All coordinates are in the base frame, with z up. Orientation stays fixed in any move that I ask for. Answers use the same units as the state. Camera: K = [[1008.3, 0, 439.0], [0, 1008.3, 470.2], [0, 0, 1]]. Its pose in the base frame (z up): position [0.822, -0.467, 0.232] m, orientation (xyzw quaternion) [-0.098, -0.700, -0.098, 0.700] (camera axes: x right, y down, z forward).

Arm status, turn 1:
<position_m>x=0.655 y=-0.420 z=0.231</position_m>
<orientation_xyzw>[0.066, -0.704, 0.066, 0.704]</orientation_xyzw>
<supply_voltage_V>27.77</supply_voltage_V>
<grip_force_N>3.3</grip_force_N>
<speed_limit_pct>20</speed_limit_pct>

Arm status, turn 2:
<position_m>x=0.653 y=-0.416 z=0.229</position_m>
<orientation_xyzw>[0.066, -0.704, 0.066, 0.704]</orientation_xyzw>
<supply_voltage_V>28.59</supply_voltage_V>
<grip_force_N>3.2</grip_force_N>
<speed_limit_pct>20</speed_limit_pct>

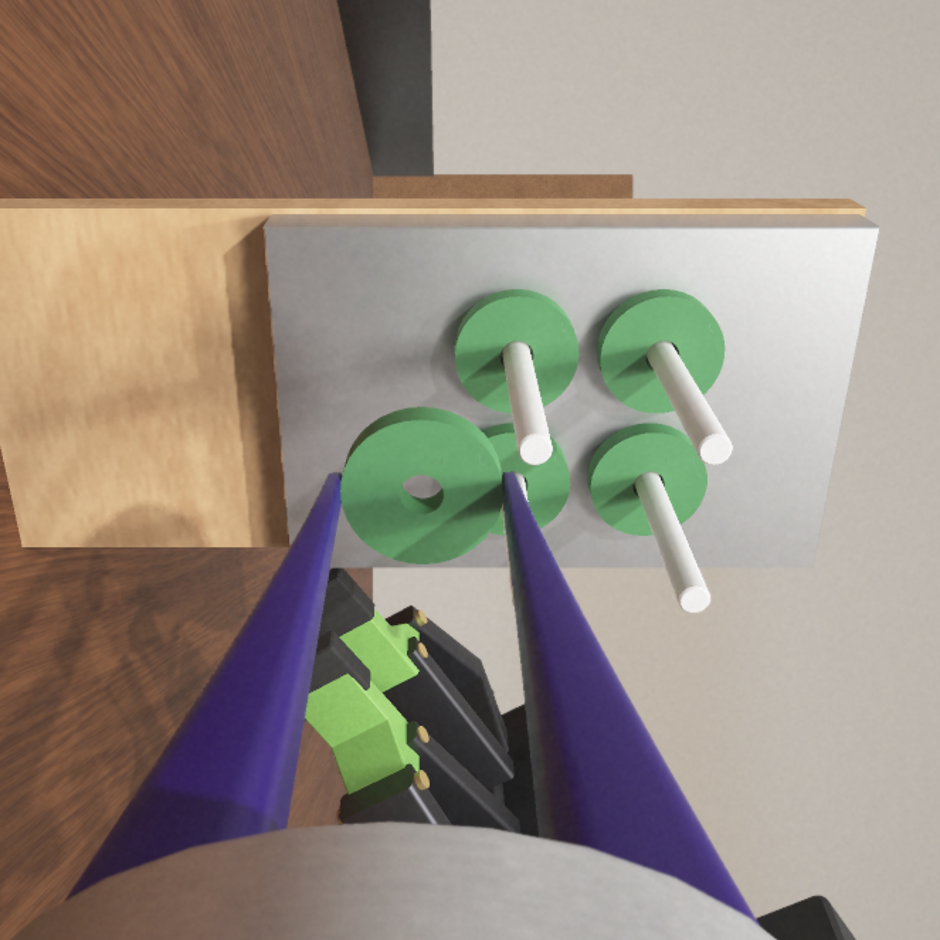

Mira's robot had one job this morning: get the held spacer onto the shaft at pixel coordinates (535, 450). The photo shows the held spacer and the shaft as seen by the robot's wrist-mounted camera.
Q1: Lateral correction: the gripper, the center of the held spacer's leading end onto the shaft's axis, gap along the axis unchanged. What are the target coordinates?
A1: x=0.653 y=-0.418 z=0.249
